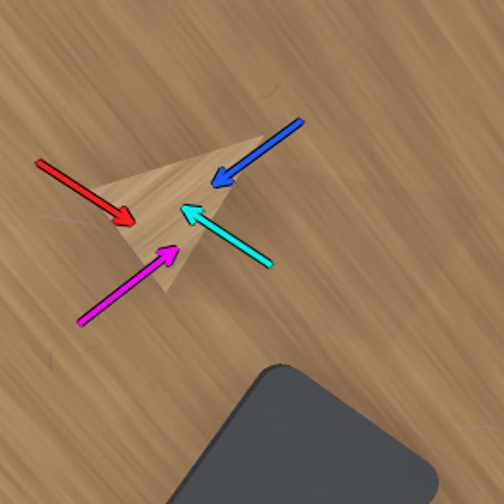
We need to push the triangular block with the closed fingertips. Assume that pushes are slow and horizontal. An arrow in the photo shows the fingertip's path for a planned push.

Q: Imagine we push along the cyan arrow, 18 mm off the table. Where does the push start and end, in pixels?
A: From (269, 264) to (185, 208)

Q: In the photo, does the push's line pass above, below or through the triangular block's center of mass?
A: Above it

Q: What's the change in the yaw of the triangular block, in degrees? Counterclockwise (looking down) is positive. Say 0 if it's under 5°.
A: 29
